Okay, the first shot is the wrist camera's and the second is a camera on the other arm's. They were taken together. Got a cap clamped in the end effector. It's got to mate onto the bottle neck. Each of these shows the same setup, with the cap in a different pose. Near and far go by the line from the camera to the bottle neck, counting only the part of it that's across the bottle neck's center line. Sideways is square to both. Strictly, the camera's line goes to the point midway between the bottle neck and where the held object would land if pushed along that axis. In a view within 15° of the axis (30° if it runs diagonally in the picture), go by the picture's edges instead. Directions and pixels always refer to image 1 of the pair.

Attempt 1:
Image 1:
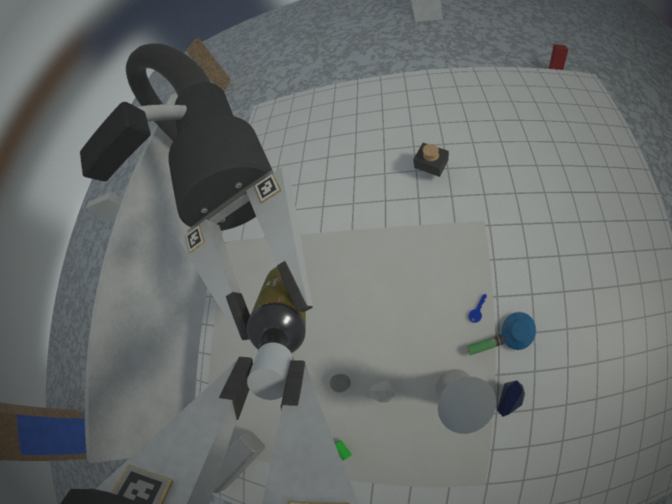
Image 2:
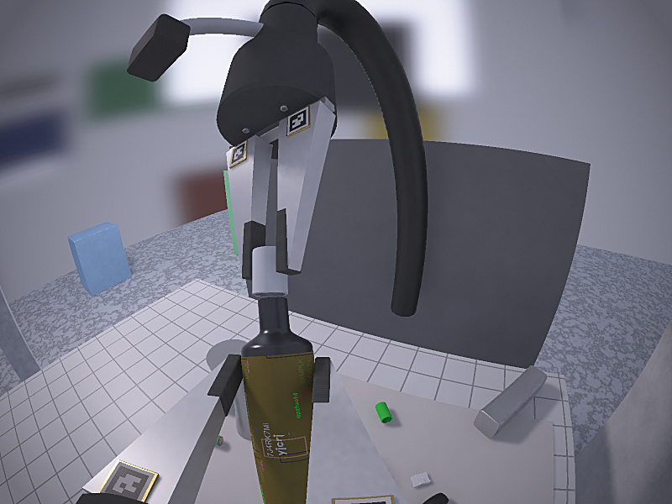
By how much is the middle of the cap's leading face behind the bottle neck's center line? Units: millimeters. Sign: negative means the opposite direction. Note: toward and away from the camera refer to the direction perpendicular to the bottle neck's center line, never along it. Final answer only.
0
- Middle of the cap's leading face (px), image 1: (274, 357)
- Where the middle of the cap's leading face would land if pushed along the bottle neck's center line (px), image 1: (275, 354)

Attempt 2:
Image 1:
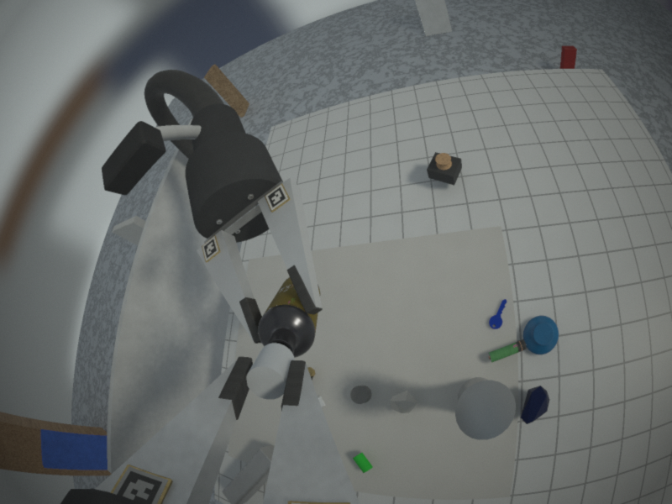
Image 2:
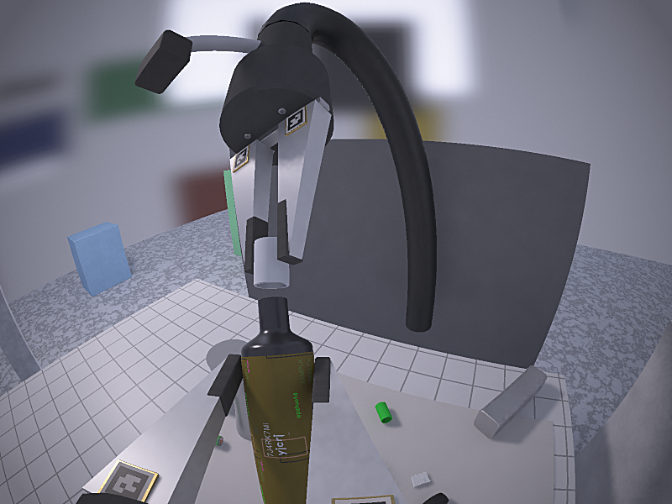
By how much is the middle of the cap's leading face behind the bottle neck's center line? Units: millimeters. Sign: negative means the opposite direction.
0
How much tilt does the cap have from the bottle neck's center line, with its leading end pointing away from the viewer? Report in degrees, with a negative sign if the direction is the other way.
-2
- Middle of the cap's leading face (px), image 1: (277, 358)
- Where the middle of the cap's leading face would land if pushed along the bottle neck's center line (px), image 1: (279, 352)
